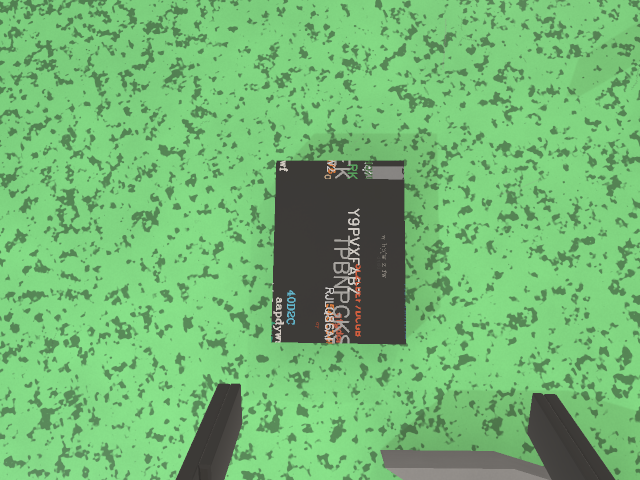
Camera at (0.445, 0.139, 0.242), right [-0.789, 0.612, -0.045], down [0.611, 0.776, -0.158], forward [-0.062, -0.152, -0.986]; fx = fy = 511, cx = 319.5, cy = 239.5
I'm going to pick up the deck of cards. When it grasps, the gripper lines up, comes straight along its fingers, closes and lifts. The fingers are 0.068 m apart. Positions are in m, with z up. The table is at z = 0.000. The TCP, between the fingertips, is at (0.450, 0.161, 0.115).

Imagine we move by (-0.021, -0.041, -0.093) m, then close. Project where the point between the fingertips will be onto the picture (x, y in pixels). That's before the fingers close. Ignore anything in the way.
(344, 261)

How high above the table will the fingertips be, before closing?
0.022 m

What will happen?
The fingers miss it, and close on air.

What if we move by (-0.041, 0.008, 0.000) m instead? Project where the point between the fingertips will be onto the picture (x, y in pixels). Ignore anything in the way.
(537, 326)

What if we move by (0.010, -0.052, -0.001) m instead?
(220, 263)

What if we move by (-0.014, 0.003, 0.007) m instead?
(443, 383)

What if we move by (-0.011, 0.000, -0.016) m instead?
(410, 373)

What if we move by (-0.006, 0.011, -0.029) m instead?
(414, 409)

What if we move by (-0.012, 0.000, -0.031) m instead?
(406, 365)

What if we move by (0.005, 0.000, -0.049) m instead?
(360, 393)

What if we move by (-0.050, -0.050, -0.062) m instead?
(390, 189)
